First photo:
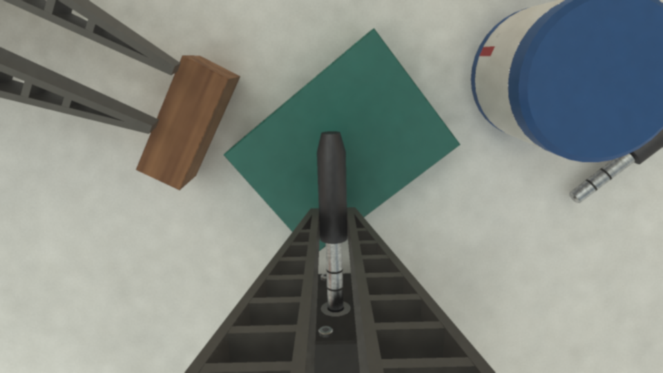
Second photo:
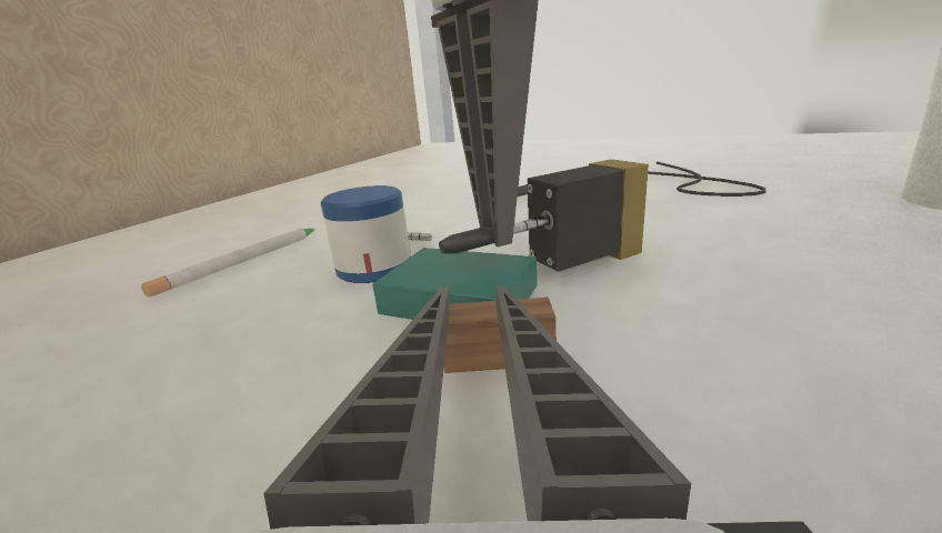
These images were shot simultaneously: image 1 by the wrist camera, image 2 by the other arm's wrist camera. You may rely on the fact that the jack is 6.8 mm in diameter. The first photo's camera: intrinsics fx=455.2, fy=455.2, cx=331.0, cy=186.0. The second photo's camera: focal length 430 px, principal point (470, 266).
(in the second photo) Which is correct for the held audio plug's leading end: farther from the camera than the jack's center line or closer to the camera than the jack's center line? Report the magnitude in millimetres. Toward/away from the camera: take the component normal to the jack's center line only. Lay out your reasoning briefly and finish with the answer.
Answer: The second photo: tip at (546, 220), jack at (547, 220)
The first photo: tip at (335, 307), jack at (335, 308)
Let g be the gap along the axis, d the offset away from the second photo's camera, and s the offset downward in the second photo
s ≈ 0.0 mm
In the second photo it looks 0.1 mm out along the axis: 0.81 g + 0.59 d = 0.1
In the first photo it looks 0.0 mm across the axis (right is positive): 0.93 d - 0.36 s = 0.0
Solving: g = 0.1 mm, d = 0.0 mm
=> 0.0 mm
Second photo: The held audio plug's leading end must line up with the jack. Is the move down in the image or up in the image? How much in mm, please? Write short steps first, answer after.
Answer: Tip at (546, 220), jack at (547, 220)
Gap along the axis ≈ 0.2 mm
Pushed straight in, it lands at (547, 220)
Its miss has a component of 0.0 px down in the image
Scale that way ≈ 1.65 px/mm
Offset = 0.0 / 1.65 = 0.0 mm
=> 0.0 mm
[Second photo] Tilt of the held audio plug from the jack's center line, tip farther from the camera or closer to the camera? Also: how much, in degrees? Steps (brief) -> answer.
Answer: If it were straight, the held audio plug would be seen about 54° from end-on
It's seen about 54° from end-on
Its back end leans 54 - 54 = 0°
=> 0°
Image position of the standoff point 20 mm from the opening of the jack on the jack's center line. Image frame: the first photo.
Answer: (334, 262)
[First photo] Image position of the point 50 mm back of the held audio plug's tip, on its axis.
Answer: (332, 188)
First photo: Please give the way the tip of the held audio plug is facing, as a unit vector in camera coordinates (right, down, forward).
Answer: [0.03, 0.96, 0.27]
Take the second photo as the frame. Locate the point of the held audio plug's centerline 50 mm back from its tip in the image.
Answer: (475, 238)
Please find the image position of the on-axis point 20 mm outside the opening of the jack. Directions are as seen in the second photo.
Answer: (519, 227)
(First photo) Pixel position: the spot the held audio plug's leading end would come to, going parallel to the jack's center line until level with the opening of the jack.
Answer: (335, 308)
